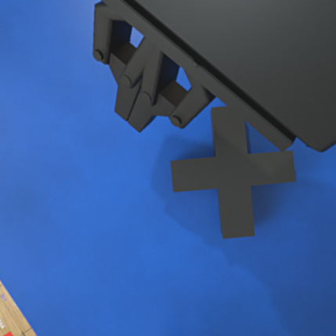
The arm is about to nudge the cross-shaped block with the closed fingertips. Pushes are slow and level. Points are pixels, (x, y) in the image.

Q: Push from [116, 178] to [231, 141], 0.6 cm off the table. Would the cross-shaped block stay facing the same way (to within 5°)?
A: No

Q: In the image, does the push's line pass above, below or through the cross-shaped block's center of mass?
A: Above it

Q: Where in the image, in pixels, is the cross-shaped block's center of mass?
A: [231, 170]
